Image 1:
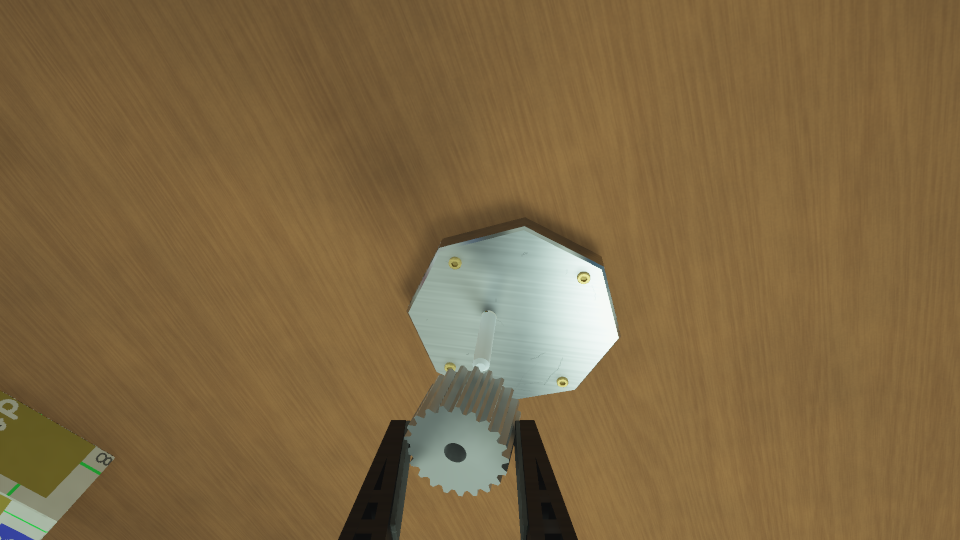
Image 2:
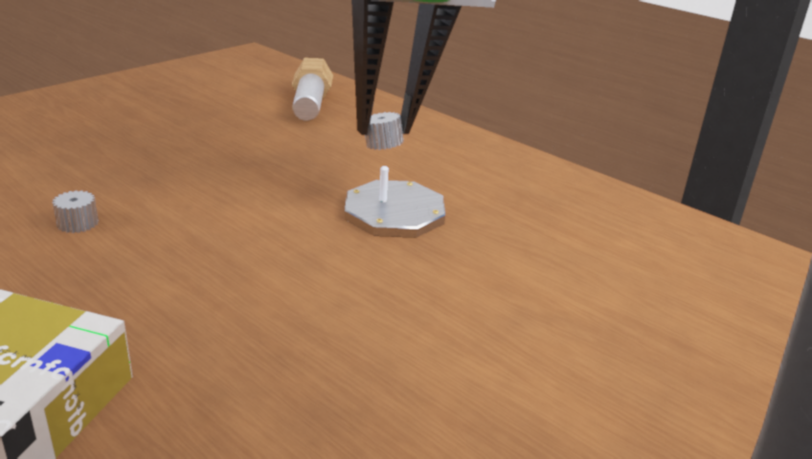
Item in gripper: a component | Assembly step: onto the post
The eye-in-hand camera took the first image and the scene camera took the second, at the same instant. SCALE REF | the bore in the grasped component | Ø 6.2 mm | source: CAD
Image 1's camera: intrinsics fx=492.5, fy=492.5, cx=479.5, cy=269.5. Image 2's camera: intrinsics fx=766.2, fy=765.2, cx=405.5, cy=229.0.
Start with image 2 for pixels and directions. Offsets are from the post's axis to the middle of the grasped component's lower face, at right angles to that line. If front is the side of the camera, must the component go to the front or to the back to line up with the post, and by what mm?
To the front, 1 mm.
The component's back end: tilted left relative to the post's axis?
yes
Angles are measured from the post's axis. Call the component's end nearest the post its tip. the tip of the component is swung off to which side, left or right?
right
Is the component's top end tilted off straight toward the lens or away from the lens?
Away from the lens, 5.6 degrees.
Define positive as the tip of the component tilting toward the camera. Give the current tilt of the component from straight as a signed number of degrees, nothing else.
5.6
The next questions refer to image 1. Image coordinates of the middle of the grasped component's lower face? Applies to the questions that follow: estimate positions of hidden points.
(473, 407)
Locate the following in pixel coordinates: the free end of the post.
(480, 367)
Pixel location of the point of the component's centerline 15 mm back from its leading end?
(460, 439)
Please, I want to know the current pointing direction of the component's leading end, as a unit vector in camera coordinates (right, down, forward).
[0.23, -0.33, 0.91]
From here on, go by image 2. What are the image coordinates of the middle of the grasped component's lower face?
(385, 143)
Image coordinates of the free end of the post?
(384, 167)
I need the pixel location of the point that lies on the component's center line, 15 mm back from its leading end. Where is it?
(382, 124)
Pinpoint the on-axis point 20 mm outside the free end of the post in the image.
(385, 143)
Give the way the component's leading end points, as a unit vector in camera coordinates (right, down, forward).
[0.13, 0.90, 0.41]
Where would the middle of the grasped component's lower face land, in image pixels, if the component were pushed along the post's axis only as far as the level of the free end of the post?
(384, 166)
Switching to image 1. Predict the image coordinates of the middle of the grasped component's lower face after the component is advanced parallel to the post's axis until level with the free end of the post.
(480, 364)
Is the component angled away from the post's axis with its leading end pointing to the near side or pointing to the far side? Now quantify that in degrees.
9.0° to the far side
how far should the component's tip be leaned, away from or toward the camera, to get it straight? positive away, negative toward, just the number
-9.0°
